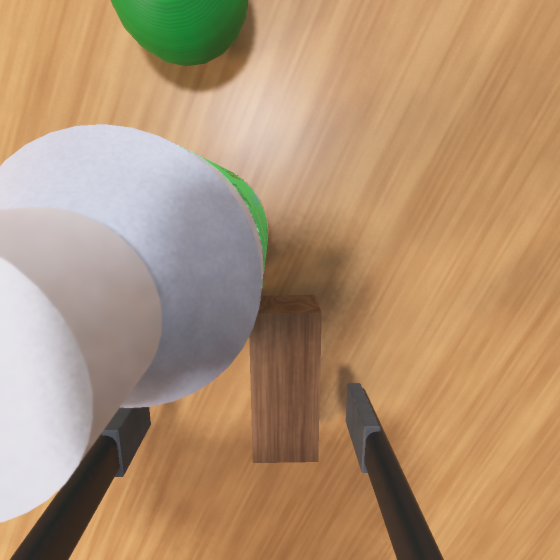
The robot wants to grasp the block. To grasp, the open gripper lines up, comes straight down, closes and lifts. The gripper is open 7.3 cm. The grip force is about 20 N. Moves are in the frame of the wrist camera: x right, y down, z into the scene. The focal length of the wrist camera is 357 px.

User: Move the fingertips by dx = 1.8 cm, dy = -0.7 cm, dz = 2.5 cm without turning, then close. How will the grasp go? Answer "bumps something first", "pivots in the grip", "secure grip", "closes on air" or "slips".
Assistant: secure grip

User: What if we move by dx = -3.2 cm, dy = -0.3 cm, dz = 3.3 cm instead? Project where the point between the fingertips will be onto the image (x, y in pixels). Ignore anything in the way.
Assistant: (186, 372)
